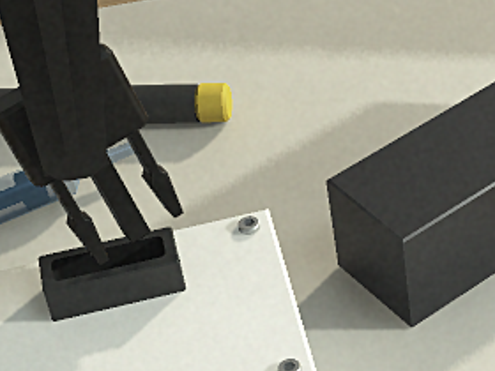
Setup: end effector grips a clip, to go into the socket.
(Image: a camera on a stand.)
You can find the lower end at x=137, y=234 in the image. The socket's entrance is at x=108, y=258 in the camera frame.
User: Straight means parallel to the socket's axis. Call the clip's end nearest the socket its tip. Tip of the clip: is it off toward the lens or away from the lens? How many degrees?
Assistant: Toward the lens, 14°
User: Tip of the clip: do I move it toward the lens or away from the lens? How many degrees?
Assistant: Away from the lens, 14°
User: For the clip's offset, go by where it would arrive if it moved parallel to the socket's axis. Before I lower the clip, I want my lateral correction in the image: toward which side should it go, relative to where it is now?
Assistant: The left.
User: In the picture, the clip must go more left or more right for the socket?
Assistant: More left
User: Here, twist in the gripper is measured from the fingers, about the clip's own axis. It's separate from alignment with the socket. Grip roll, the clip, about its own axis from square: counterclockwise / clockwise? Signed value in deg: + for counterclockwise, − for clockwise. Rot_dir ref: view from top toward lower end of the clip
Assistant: 21
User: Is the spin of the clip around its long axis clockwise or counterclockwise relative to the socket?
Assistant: counterclockwise
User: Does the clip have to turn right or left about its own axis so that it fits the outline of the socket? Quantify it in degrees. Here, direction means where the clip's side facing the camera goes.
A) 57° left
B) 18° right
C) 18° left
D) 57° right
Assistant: C
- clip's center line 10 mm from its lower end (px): x=117, y=199
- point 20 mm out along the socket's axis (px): x=90, y=193
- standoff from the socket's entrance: 5 mm
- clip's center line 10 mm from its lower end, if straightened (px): x=129, y=201
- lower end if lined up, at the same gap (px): x=103, y=242
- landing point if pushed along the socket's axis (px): x=142, y=250
